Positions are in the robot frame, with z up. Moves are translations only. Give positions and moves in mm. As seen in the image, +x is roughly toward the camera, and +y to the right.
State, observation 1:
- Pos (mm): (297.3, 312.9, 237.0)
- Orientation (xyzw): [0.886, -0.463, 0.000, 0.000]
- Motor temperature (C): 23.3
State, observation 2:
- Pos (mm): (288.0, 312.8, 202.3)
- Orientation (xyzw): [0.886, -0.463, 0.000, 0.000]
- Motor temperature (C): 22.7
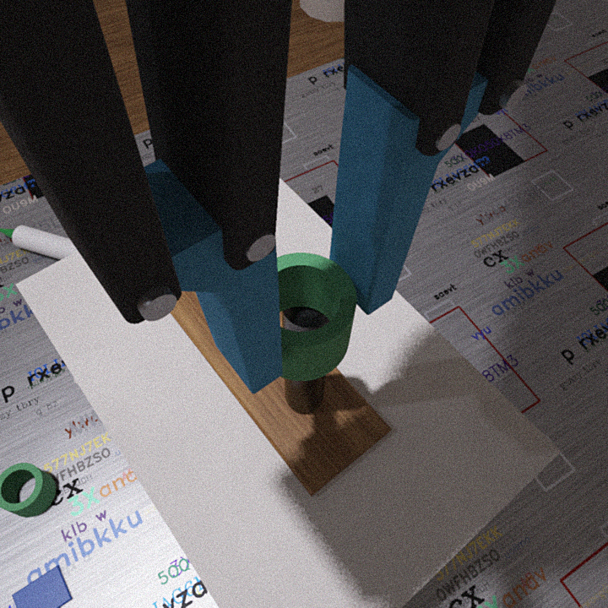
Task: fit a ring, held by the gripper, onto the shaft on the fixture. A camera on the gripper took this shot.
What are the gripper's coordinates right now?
(288.0, 312.8, 202.3)
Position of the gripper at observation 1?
(297.3, 312.9, 237.0)
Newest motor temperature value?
22.7 C
